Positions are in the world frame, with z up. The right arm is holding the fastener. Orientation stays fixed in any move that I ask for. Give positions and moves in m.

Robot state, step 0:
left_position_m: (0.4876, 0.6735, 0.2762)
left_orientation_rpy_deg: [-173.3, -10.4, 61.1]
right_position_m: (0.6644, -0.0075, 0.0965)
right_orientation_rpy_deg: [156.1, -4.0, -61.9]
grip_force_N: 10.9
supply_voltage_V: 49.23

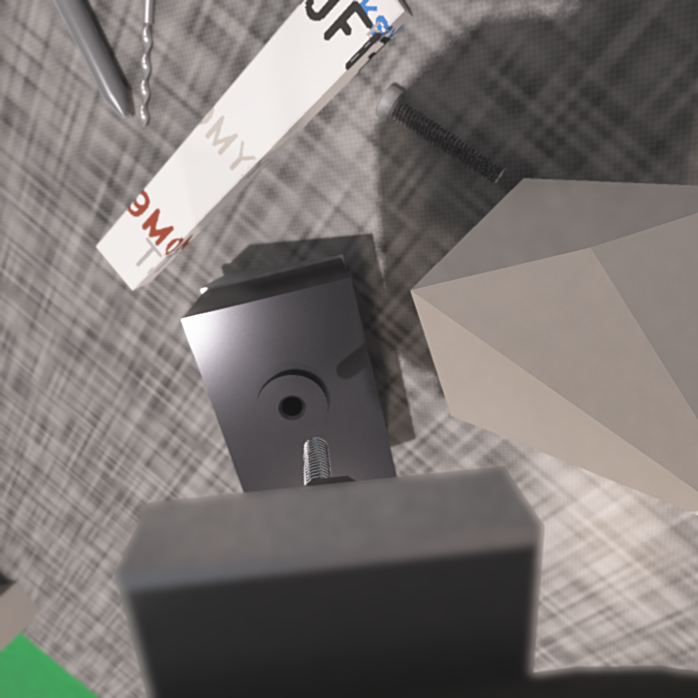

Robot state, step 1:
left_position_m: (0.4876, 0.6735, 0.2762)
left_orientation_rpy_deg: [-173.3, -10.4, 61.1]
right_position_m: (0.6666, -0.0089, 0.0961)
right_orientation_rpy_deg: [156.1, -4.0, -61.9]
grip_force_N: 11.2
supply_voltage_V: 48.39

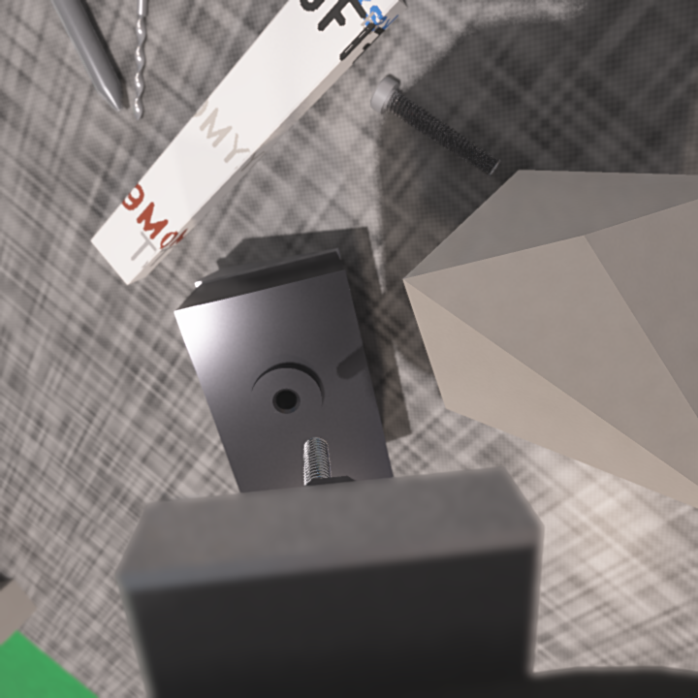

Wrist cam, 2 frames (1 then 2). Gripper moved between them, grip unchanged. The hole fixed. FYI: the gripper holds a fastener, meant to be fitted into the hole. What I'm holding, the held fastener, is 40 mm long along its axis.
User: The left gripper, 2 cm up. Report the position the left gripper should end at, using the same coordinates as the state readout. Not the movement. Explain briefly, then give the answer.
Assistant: Now at (0.4876, 0.6735, 0.2762)
Move by (0.0000, 0.0000, 0.0200)
x: 0.4876 + 0.0000 = 0.4876
y: 0.6735 + 0.0000 = 0.6735
z: 0.2762 + 0.0200 = 0.2962
Answer: (0.4876, 0.6735, 0.2962)
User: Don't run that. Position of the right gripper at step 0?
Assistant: (0.6644, -0.0075, 0.0965)
